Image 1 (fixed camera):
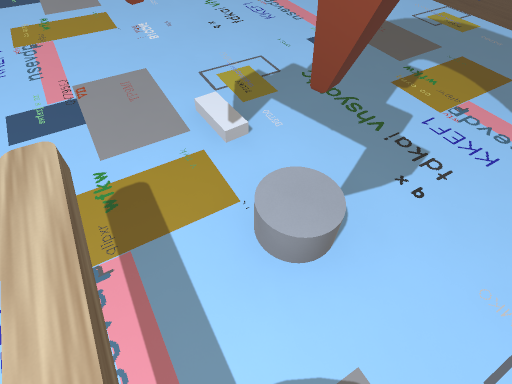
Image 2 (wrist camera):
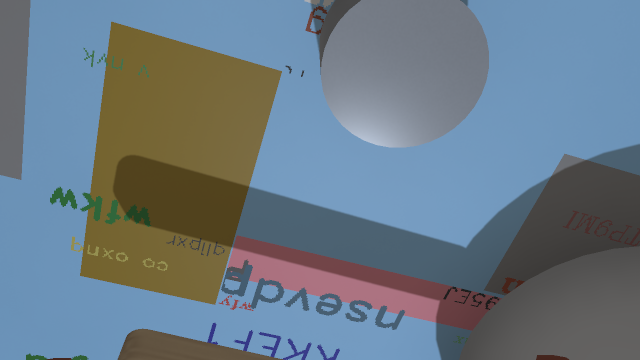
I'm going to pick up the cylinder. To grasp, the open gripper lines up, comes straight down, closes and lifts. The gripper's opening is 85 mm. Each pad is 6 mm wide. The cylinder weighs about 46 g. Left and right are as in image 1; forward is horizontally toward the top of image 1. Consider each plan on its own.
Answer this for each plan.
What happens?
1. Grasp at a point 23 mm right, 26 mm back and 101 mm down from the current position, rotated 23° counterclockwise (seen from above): The fingers miss it, and close on air.
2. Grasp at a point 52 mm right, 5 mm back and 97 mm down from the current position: It's held firmly, and lifts cleanly.
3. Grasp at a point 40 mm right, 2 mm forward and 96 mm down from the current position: It's held firmly, and lifts cleanly.
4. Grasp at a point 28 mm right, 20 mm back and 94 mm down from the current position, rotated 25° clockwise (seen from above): A finger catches its edge, and pushes it aside.
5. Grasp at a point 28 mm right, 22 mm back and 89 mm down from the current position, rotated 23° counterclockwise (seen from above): A finger catches its edge, and pushes it aside.
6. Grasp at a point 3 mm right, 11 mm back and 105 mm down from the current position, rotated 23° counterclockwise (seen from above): A finger hits the cylinder on the way in.
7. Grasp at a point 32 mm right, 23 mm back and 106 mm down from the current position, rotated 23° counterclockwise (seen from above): A finger catches its edge, and pushes it aside.
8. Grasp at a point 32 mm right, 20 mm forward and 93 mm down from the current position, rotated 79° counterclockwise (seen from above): It slips out as the fingers close.
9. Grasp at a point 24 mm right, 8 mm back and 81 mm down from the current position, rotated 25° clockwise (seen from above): The fingers miss it, and close on air.
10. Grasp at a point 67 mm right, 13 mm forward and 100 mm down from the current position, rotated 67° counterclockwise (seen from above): A finger hits the cylinder on the way in.
